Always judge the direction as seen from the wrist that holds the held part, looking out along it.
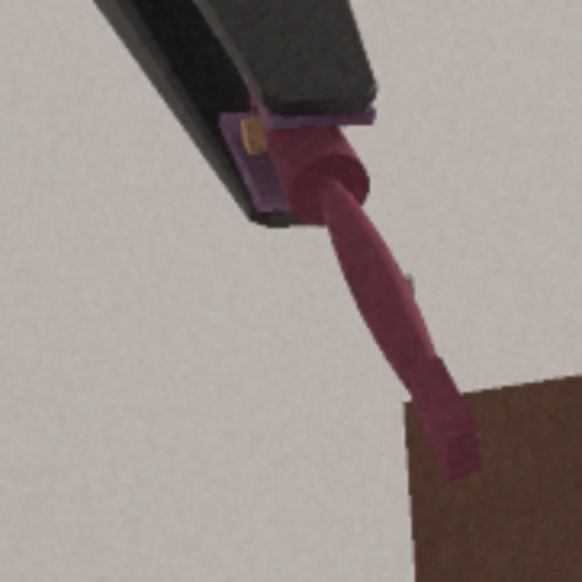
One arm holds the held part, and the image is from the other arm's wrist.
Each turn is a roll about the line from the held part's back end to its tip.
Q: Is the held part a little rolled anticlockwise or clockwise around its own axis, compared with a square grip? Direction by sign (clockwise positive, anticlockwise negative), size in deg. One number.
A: 13
